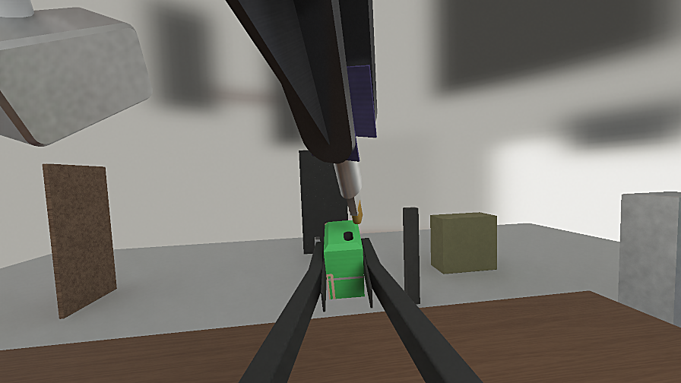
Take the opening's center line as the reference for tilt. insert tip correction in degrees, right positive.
-6.4
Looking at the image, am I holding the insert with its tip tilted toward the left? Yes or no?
No
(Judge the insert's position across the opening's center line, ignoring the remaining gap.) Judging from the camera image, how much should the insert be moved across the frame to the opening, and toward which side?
5.5 mm toward the left
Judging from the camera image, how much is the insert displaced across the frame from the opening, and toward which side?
5.5 mm toward the right
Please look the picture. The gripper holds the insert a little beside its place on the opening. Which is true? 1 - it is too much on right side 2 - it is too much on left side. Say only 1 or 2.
1
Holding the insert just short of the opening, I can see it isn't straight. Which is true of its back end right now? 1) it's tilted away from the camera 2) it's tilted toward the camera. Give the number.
2
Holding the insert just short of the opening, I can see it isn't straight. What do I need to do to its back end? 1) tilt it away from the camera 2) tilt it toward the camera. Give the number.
1
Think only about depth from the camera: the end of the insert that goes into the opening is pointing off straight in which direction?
Away from the camera
